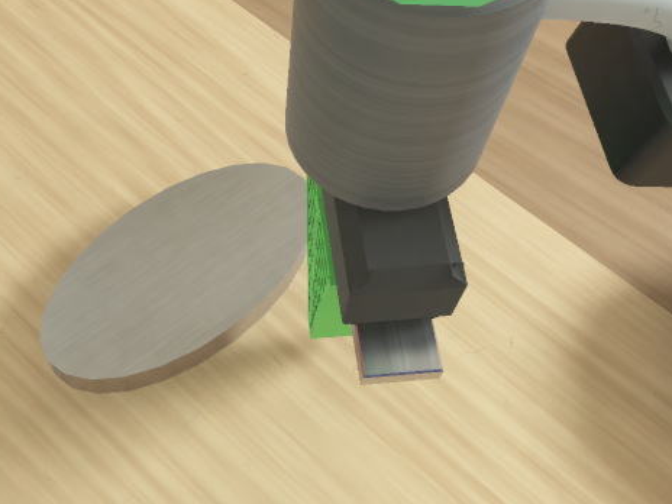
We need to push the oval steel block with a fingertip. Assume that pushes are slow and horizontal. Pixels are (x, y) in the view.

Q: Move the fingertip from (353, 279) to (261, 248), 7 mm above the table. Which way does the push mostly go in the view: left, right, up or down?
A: left

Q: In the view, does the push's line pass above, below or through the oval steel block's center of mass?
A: Above it

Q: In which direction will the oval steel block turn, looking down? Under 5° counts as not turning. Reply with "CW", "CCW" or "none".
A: CCW
